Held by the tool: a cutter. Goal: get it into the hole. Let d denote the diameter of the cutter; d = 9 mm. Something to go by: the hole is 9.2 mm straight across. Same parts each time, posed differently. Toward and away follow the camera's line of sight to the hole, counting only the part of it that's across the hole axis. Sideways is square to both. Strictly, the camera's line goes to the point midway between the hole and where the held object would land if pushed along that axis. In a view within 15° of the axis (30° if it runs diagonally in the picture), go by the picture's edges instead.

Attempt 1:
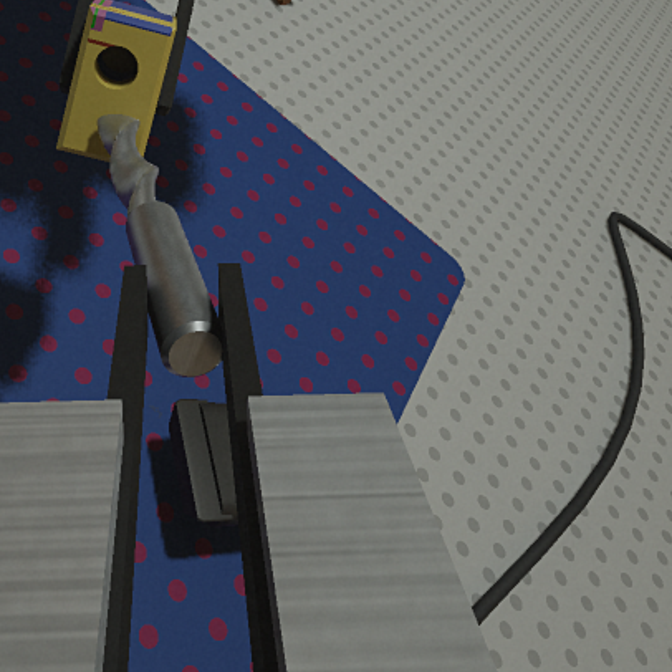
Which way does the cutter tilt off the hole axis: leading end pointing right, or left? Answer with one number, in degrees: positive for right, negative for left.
-11
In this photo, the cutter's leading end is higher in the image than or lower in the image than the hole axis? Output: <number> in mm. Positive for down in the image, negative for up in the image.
12
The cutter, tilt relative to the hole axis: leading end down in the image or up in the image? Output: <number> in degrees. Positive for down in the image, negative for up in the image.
-9

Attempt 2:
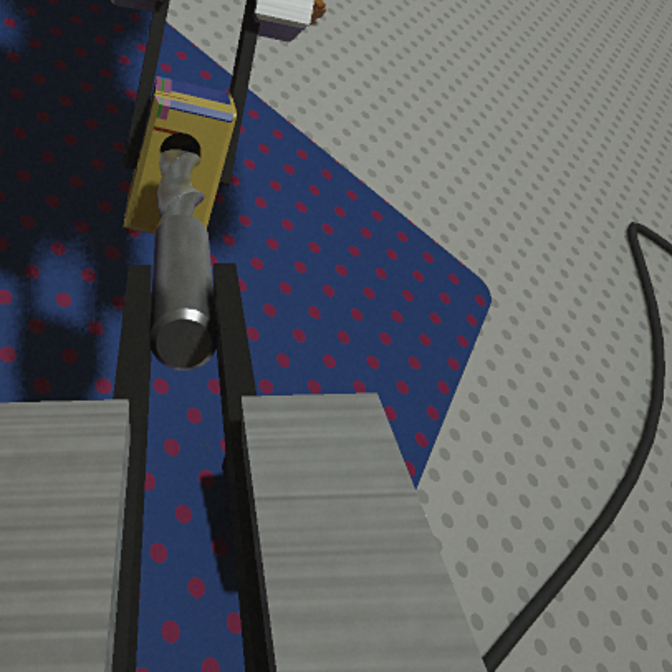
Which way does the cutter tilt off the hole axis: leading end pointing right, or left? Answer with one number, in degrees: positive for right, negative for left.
0
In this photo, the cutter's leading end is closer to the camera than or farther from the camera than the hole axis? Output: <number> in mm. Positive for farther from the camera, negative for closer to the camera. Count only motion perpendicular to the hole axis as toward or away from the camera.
0
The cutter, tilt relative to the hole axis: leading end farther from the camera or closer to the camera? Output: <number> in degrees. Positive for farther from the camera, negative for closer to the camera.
0

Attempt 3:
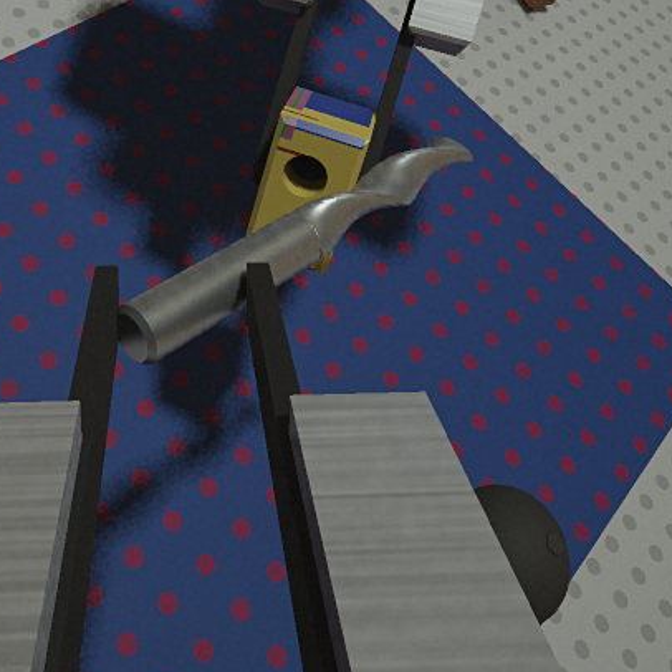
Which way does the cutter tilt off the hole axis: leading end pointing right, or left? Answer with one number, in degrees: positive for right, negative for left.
31
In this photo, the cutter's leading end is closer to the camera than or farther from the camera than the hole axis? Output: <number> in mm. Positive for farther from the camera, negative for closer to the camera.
-13
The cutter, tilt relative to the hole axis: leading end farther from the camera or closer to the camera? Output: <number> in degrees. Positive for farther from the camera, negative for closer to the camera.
-11

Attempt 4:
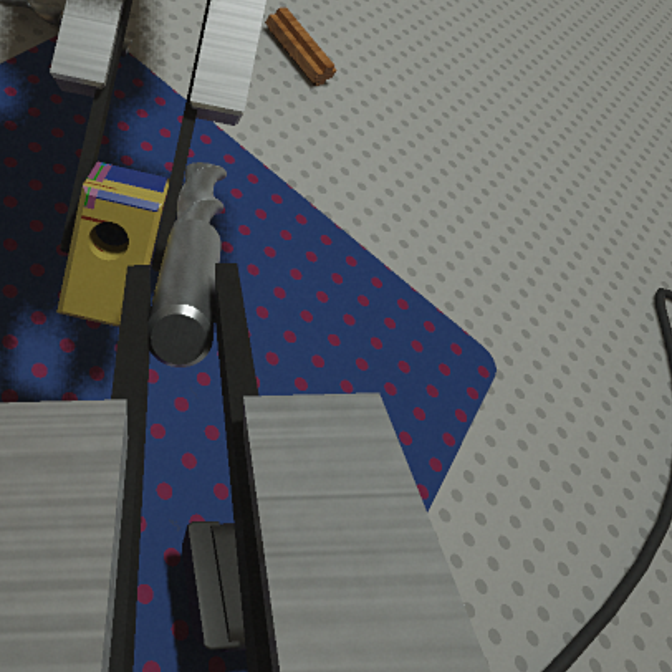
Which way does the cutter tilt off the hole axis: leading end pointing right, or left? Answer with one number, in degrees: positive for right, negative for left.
0
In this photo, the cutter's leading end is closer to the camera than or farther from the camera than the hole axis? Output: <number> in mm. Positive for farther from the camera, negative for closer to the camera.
-23
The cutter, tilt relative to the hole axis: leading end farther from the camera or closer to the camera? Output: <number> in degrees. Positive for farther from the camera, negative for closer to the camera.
0

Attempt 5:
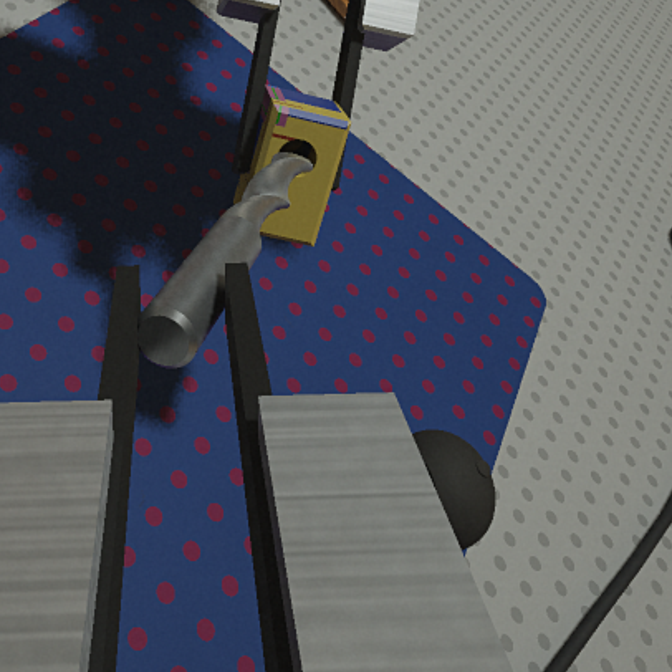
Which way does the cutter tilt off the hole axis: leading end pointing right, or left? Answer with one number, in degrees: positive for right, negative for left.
18
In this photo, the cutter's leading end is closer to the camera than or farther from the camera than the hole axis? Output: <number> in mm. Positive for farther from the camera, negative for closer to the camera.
-5

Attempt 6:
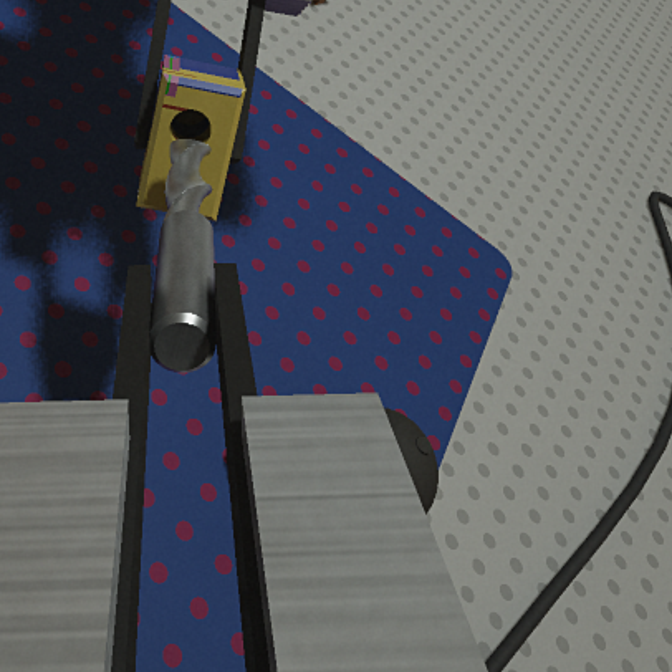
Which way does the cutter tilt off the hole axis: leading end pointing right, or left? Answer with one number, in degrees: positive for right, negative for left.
1
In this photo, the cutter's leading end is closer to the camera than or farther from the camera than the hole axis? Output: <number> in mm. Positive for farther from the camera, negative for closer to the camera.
2
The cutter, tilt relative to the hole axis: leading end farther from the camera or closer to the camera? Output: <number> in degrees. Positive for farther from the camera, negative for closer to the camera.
-2

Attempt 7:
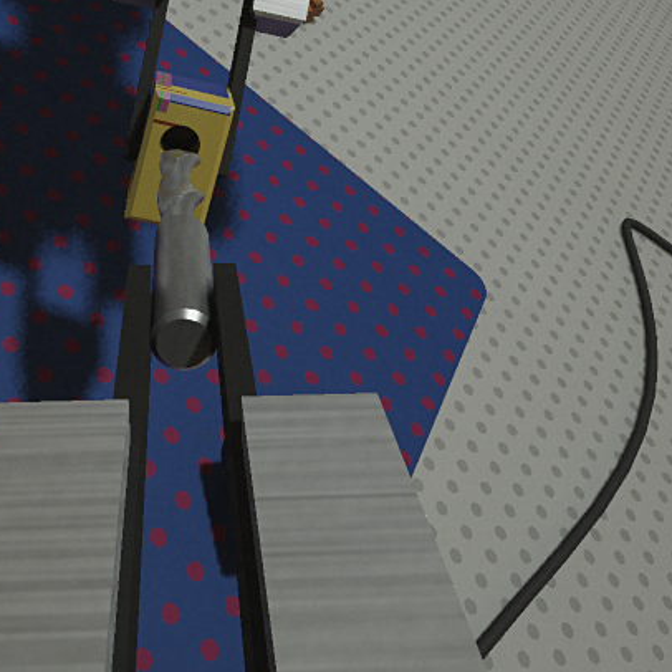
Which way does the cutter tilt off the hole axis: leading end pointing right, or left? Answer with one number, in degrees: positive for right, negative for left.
0
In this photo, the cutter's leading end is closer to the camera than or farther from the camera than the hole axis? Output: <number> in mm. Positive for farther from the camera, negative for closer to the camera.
0
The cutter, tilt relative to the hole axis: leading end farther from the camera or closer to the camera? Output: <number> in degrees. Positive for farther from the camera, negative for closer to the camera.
0

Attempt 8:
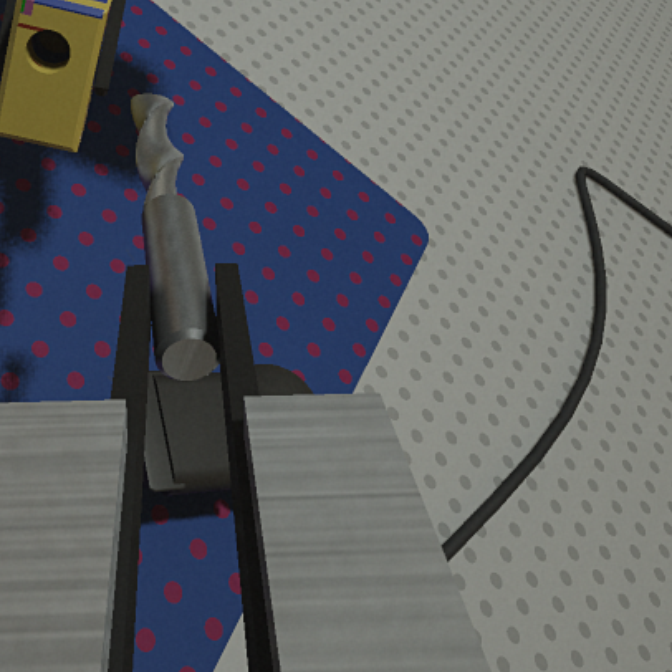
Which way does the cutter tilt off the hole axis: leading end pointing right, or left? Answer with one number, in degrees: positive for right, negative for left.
-4
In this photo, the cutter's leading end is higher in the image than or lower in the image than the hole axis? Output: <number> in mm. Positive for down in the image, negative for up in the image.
11
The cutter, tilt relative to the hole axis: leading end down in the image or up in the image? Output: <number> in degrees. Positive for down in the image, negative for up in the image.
-10
